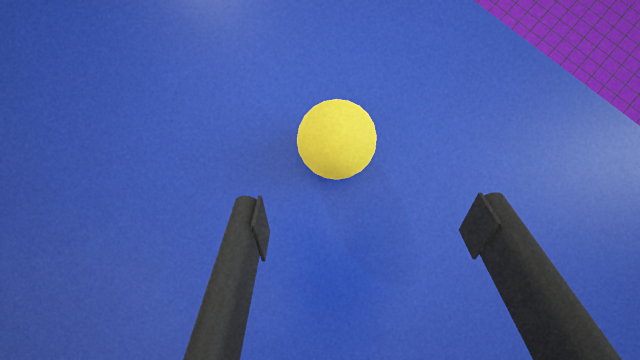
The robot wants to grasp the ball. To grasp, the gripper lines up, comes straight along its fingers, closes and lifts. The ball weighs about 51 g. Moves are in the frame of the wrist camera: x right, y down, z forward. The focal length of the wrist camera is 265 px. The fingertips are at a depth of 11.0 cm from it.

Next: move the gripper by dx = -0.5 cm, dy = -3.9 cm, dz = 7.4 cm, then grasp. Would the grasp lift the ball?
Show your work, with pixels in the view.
Open fingertips: (280, 144) and (400, 143)
Their height above the table: 2.8 cm
Way in: clear.
The fingers overlap it by 2.4 cm from their tips.
Width at the pads: 5.3 cm
Once gripped, the pads press on it about 10° from head-on.
Weight: about 51 g
Center of mass: (336, 140)
The pads can hold that.
Answer: Yes
